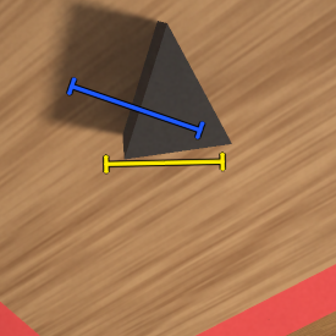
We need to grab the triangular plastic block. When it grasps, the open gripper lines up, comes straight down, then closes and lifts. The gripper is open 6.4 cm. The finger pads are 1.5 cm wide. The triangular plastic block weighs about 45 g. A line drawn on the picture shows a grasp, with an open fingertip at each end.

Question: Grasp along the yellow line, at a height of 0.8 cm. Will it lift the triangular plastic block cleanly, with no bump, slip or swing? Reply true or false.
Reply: false
